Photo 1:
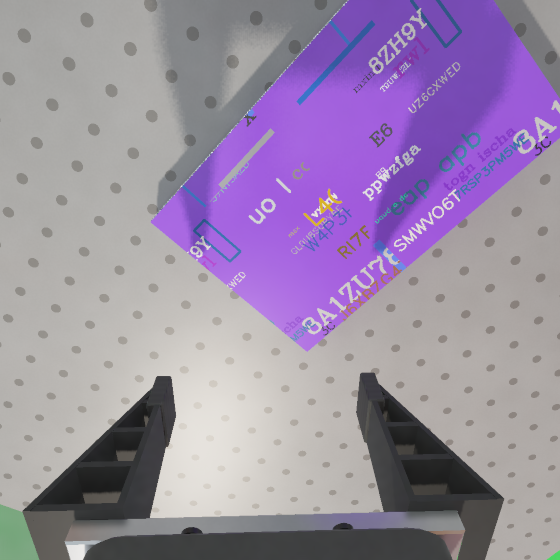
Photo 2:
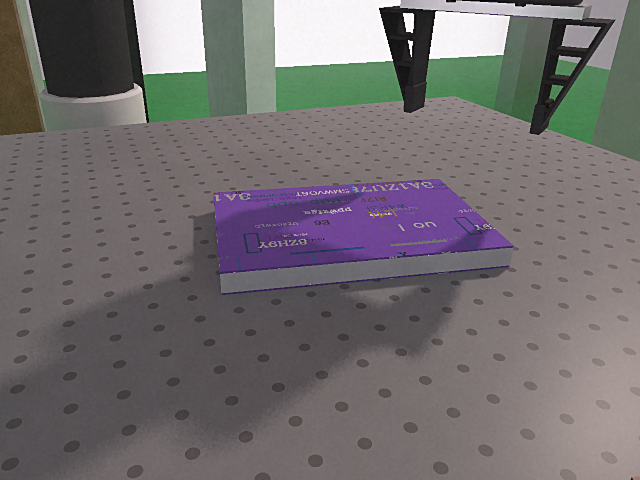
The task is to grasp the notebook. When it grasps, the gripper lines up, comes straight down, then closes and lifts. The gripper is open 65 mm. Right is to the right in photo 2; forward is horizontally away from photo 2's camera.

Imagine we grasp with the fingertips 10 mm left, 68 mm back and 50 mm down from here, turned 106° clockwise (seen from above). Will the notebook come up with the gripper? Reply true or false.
false
